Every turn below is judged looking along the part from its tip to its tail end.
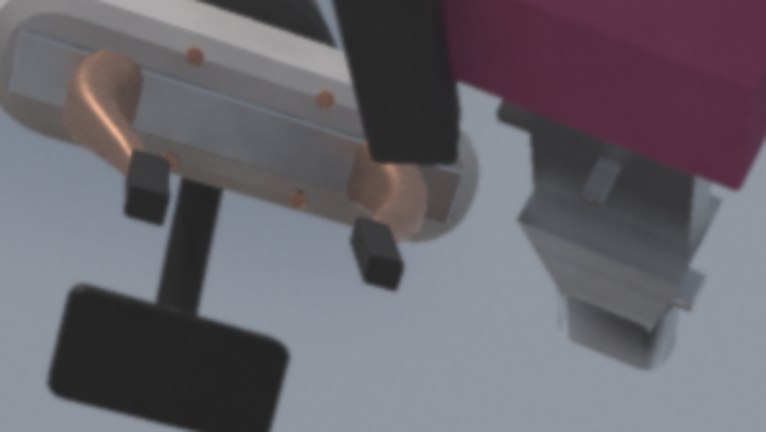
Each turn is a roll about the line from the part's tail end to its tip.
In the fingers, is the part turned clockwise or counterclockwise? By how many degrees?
counterclockwise, 23 degrees

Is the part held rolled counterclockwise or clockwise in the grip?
counterclockwise
